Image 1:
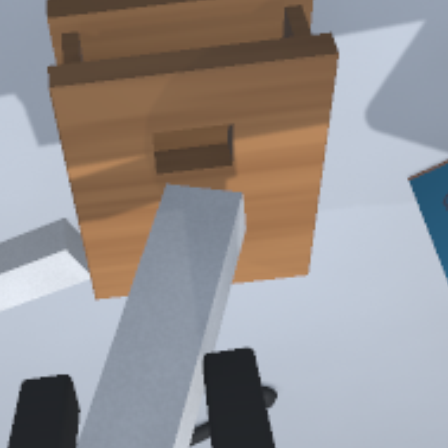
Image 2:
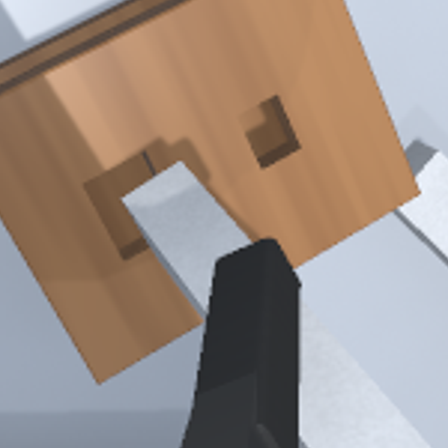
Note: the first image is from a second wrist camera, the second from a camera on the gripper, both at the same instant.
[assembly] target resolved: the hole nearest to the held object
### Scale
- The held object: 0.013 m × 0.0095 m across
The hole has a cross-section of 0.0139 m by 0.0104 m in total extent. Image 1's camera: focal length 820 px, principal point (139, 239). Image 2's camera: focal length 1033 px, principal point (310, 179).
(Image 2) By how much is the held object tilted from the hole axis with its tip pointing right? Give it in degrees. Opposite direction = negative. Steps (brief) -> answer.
Tip at (168, 210)
30 mm back along its center line: (274, 342)
If it were straight, that would be at (237, 278)
The difference has a component of 42.0 px right
At about 8.18 px/mm, that's 42.0 / 8.18 = 5.1 mm
Its rear end leans asin(5.1 / 30) = 10° that way, so its tip points left
So: -10

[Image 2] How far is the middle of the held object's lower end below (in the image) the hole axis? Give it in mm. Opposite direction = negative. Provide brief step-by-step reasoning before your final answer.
Tip at (168, 210), hole at (134, 206)
Gap along the axis ≈ 10.7 mm
Pushed straight in, it lands at (150, 192)
Its miss has a component of 12.9 px up in the image
Scale that way ≈ 6.48 px/mm
Offset = 12.9 / 6.48 = 2.0 mm
So: -2.0

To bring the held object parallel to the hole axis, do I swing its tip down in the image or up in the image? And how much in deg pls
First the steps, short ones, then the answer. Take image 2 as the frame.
Tip at (168, 210)
30 mm back along its center line: (274, 342)
If it were straight, that would be at (237, 278)
The difference has a component of 75.8 px down in the image
At about 8.03 px/mm, that's 75.8 / 8.03 = 9.4 mm
Its rear end leans asin(9.4 / 30) = 18° that way, so its tip points up in the image
So: 18° down

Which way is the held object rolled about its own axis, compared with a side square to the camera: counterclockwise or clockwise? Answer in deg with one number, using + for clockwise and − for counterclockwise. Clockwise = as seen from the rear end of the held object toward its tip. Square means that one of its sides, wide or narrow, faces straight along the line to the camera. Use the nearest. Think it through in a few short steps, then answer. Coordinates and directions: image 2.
Across its tip, its midline runs from (139, 229) to (197, 192)
Square to the camera, that would run from (141, 232) to (195, 189)
So it's rolled about 7° clockwise
So: 7
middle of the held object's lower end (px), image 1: (206, 206)
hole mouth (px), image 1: (193, 149)
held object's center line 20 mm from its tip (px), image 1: (177, 304)
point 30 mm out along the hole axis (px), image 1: (218, 290)
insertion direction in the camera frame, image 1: [-0.08, -0.78, 0.62]
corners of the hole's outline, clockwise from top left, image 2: (81, 184), (145, 150), (184, 228), (124, 262)
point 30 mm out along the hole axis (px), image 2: (190, 269)
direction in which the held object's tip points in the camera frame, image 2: [-0.52, -0.50, 0.69]
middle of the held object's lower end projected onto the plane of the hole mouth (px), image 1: (198, 161)
